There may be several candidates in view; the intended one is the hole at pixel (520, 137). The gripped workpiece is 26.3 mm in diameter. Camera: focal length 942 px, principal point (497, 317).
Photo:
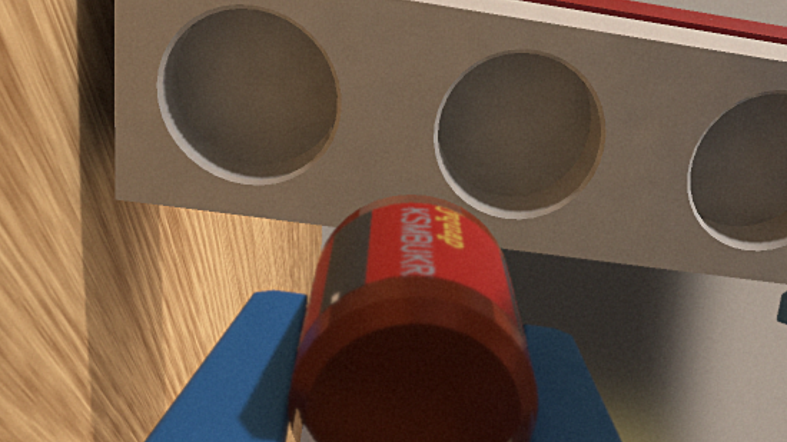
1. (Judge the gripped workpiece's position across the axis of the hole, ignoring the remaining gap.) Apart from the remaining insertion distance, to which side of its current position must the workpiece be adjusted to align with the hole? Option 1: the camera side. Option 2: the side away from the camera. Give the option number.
2
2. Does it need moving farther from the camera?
Yes.
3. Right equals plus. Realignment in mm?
22.7 mm
